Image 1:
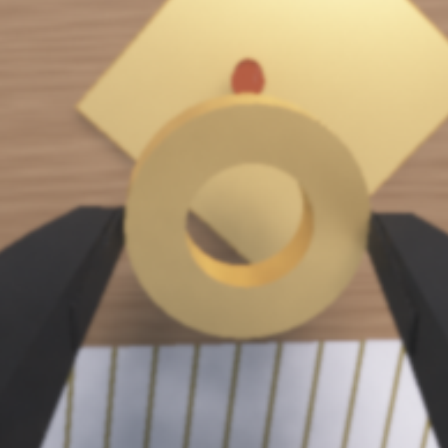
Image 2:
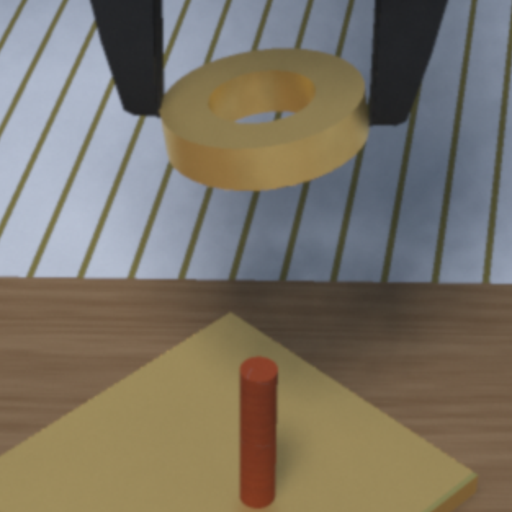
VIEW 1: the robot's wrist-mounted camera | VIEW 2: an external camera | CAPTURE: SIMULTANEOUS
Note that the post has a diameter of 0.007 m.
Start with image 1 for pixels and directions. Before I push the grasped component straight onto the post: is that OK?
Not yet. Tilt the grasped component's back end 8.0° left and 4.6° up in the image, pivoting on its leading end. Shift the grasped component 17 mm up in the image. Then slide it straight on.
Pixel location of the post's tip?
(247, 81)
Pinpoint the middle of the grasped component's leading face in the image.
(243, 209)
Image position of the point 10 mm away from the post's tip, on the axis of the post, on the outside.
(247, 85)
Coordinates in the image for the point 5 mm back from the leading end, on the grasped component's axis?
(247, 219)
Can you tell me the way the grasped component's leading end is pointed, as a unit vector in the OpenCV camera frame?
[-0.14, -0.33, 0.93]
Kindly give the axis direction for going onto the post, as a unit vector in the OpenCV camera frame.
[0.00, -0.26, 0.97]
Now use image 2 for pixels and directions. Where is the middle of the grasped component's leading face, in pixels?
(267, 137)
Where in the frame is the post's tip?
(258, 369)
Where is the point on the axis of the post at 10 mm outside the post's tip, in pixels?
(259, 327)
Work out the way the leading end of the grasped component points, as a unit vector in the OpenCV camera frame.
[0.13, 0.83, 0.55]
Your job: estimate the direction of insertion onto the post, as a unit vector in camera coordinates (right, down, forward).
[0.00, 0.78, 0.62]
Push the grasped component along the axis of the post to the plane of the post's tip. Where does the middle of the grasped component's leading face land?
(265, 309)
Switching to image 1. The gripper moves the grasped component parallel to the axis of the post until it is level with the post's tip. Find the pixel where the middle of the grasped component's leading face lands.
(244, 165)
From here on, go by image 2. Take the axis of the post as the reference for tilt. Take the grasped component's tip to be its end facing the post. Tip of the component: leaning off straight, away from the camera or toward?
Toward
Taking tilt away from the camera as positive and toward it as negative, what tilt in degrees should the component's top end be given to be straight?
-4.8°
